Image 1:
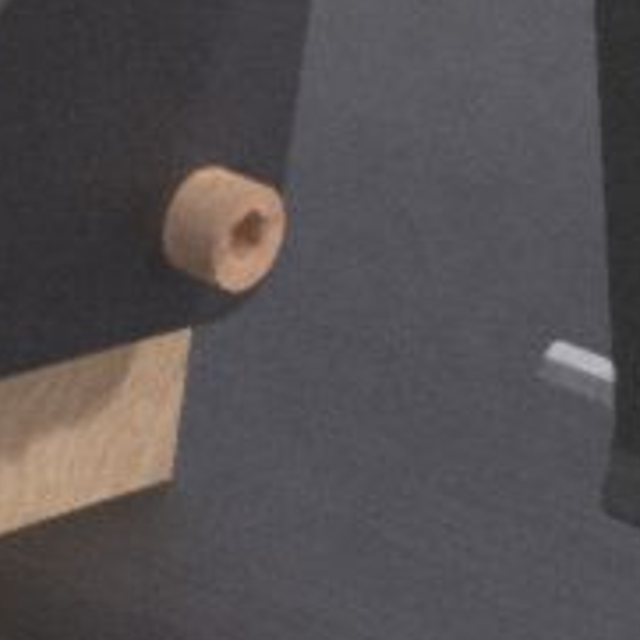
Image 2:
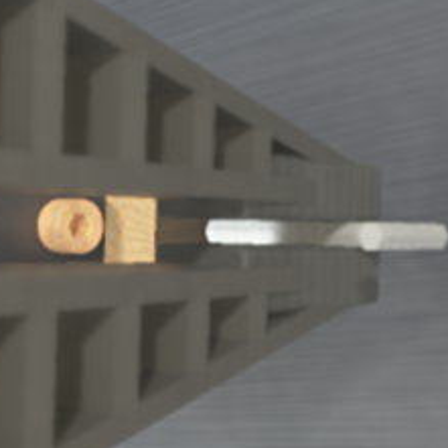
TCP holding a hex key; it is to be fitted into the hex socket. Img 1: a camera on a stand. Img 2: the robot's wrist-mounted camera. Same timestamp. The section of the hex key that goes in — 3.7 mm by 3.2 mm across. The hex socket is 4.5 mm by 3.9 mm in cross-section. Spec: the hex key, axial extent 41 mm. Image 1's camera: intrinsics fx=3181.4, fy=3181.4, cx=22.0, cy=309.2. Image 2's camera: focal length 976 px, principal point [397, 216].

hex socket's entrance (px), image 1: [248, 238]
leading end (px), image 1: [551, 361]
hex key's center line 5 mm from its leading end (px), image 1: [605, 382]
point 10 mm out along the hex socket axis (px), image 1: [341, 275]
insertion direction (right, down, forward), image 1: [-0.71, -0.32, 0.63]
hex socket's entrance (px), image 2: [81, 226]
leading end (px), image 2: [213, 231]
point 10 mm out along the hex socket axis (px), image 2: [120, 227]
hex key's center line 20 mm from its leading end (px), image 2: [316, 233]
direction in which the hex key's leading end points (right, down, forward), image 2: [-0.84, -0.01, 0.55]
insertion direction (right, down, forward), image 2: [-0.83, -0.02, 0.55]
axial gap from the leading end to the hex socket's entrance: 31 mm
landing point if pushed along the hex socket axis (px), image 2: [81, 226]
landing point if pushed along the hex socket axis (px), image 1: [248, 240]
